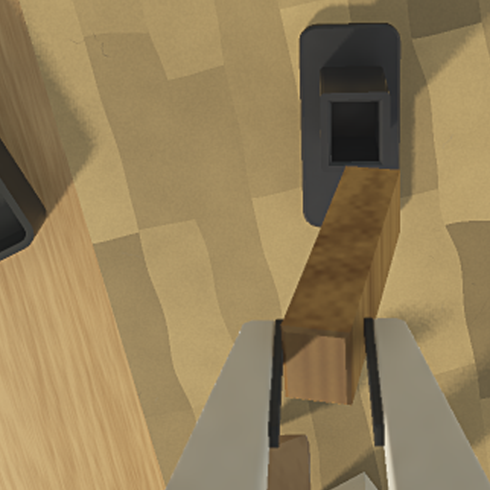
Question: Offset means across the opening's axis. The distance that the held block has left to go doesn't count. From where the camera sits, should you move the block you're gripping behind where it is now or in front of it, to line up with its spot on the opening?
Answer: In front
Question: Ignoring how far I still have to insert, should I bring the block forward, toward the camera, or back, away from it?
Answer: I should bring it forward.
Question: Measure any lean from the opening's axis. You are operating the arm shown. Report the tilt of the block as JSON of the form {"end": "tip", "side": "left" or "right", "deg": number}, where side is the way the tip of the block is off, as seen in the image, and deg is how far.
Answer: {"end": "tip", "side": "right", "deg": 14}
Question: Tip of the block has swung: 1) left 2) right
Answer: 2
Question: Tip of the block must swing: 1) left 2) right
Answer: 1
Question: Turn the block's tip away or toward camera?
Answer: away
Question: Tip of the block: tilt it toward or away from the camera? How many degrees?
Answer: Away, 6°
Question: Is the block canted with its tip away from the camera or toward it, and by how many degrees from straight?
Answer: Tip toward the camera, 6°
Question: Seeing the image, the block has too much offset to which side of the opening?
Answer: The right
